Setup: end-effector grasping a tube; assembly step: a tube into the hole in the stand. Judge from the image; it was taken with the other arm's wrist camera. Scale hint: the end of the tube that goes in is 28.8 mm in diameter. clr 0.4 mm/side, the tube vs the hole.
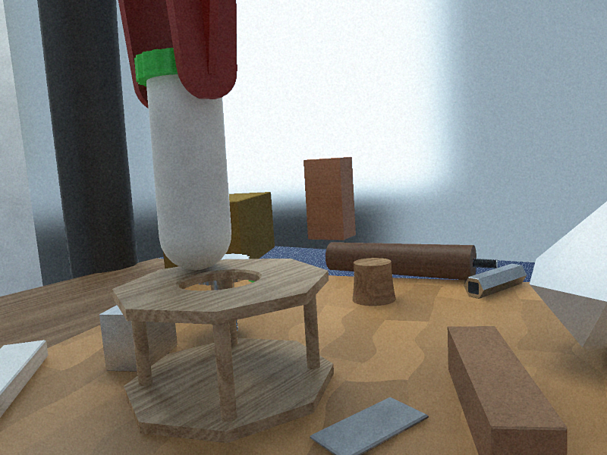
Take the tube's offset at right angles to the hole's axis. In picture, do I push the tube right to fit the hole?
Yes
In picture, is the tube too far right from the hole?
No
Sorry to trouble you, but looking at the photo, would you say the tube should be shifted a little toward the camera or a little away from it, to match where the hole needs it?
toward
